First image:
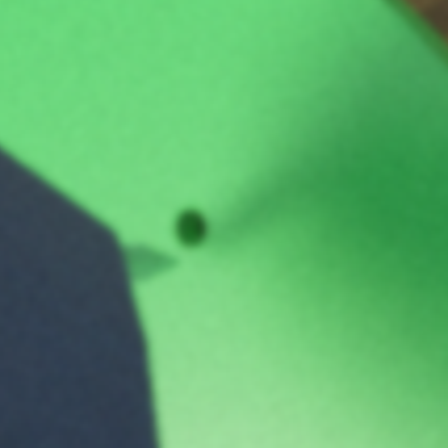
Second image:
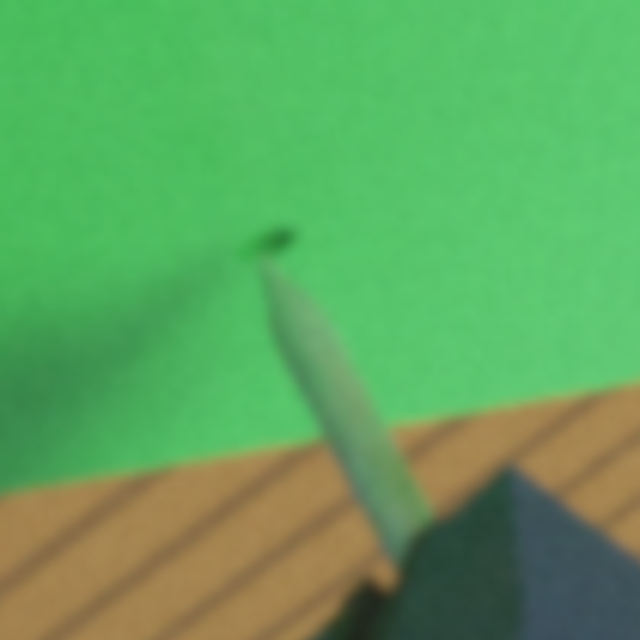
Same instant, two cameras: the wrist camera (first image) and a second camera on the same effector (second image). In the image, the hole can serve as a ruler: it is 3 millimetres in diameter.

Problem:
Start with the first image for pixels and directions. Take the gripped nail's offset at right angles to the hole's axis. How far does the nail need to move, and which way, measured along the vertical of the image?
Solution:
2 mm toward the top
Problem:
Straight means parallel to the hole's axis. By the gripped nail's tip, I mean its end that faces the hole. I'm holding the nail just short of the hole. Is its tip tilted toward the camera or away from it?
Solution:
Toward the camera.
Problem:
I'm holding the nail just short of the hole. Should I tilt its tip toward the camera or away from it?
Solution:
Away from the camera.
